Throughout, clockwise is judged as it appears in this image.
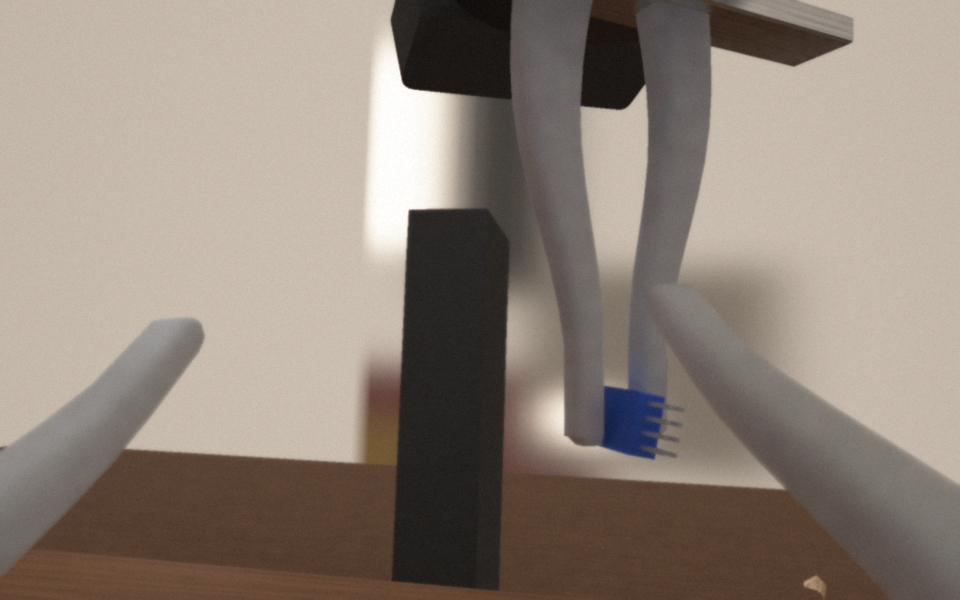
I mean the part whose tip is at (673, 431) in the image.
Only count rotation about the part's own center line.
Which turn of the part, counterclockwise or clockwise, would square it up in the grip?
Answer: counterclockwise
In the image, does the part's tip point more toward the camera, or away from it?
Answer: toward
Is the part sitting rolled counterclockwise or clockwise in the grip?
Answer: clockwise
